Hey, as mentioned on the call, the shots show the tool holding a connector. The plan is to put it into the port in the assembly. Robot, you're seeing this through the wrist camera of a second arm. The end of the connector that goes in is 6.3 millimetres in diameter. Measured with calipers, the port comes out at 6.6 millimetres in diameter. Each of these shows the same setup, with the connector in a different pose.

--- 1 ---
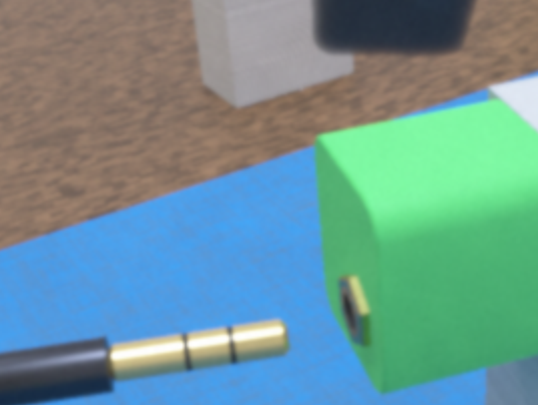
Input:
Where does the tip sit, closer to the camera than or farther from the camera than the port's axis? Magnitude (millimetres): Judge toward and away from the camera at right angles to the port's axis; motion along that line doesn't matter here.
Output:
0.3 mm closer
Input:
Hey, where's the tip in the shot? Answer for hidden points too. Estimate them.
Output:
x=287, y=336
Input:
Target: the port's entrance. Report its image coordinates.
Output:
x=349, y=311
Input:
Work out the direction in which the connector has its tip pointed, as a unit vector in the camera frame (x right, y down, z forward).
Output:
[0.99, -0.14, 0.09]

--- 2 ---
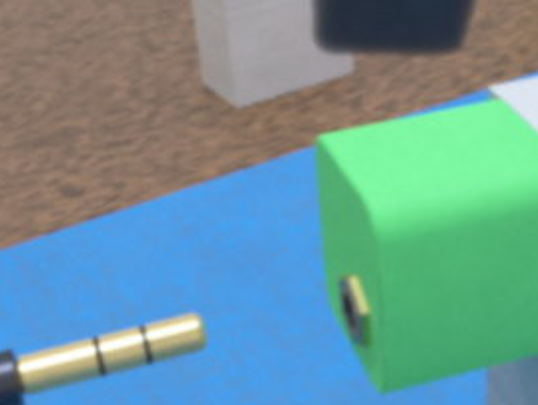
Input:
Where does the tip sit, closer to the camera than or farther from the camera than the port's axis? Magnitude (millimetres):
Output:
4.6 mm closer
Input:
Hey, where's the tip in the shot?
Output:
x=203, y=330
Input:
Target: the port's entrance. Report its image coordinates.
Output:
x=349, y=311
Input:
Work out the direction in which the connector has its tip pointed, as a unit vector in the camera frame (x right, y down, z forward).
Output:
[0.95, -0.23, 0.19]

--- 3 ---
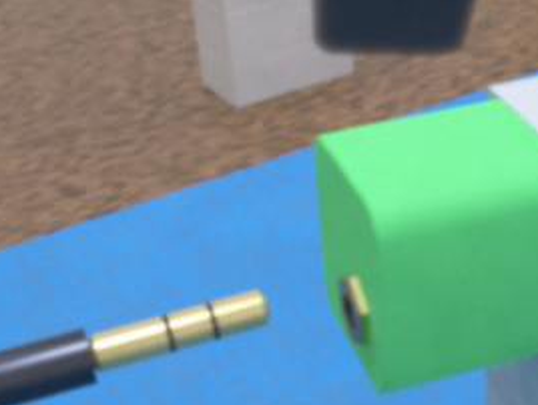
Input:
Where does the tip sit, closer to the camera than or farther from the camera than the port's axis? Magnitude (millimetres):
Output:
0.0 mm
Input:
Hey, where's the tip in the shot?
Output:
x=266, y=306
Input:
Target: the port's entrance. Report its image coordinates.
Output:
x=349, y=311
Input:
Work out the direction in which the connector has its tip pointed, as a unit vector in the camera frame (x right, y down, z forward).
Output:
[0.94, -0.25, 0.21]

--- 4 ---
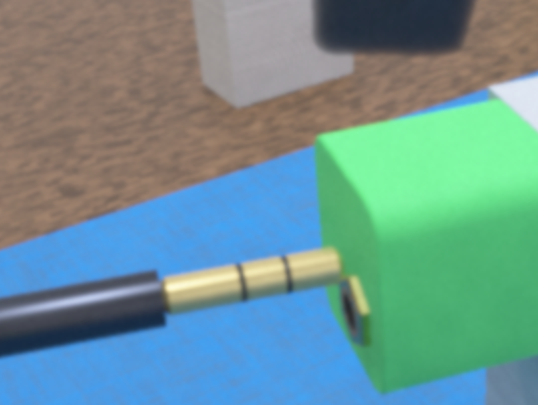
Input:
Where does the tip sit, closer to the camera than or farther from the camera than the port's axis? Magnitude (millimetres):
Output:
6.2 mm closer
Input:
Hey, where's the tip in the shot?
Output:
x=340, y=264
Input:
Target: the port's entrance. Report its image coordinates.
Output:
x=349, y=311
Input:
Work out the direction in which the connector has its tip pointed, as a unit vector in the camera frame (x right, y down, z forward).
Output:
[0.96, -0.17, 0.21]

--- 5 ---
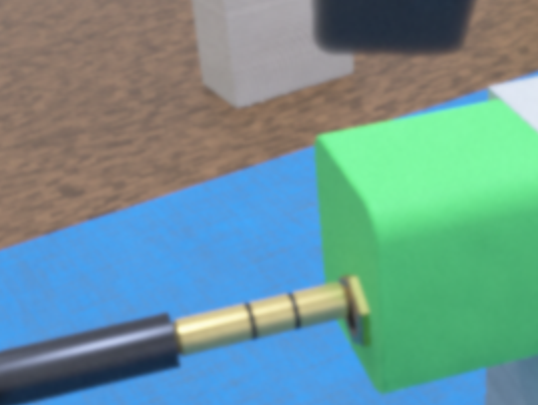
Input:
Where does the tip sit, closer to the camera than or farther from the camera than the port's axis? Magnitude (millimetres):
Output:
0.5 mm closer
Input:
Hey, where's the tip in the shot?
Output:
x=346, y=298
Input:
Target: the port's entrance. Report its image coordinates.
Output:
x=349, y=311
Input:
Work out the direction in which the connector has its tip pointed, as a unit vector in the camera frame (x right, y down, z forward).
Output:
[0.95, -0.21, 0.21]

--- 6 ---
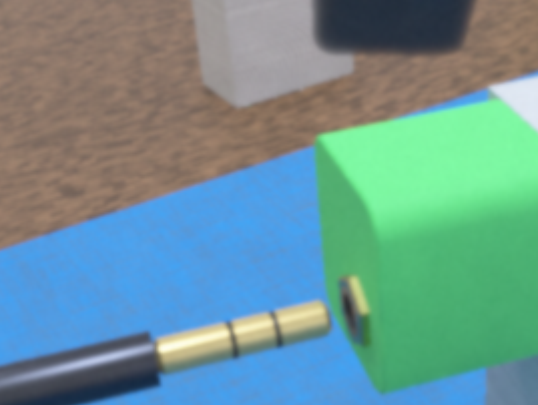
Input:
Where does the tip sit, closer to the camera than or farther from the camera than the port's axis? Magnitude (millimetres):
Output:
0.0 mm
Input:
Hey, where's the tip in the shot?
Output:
x=328, y=317
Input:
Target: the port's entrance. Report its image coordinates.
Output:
x=349, y=311
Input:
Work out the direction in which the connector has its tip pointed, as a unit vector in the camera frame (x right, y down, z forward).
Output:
[0.95, -0.21, 0.21]

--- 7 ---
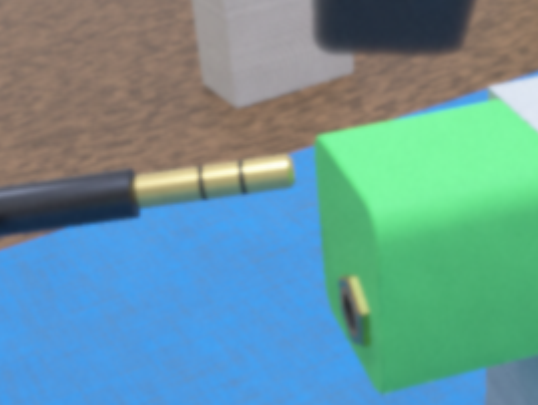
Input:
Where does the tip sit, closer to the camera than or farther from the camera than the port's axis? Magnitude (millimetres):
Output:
15.6 mm farther
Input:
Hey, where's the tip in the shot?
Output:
x=294, y=170
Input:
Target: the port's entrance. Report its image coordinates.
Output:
x=349, y=311
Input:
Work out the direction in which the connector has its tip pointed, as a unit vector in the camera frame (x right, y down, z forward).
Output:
[0.99, -0.14, -0.05]

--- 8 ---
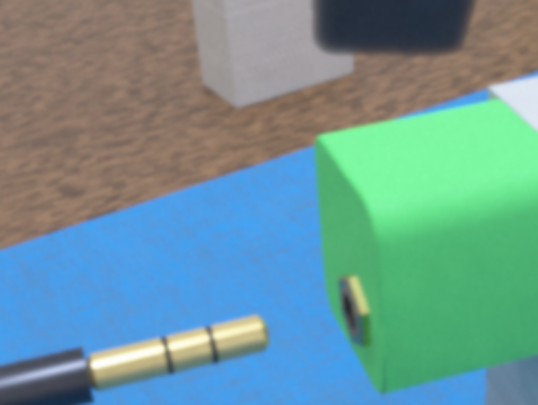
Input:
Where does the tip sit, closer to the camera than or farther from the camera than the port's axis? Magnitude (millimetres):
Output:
0.0 mm
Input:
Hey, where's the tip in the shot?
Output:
x=266, y=331
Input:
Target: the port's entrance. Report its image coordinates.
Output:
x=349, y=311
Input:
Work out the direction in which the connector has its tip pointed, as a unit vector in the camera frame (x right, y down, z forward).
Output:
[0.95, -0.21, 0.21]
